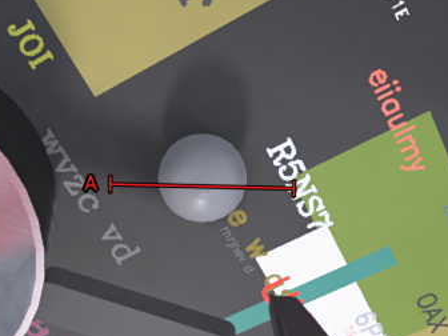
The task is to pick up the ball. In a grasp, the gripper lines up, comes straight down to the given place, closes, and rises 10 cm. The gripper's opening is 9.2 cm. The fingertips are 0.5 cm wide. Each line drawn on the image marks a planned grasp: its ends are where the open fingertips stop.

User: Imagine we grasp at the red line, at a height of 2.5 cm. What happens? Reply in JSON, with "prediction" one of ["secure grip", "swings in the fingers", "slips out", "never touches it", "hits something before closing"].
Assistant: {"prediction": "secure grip"}
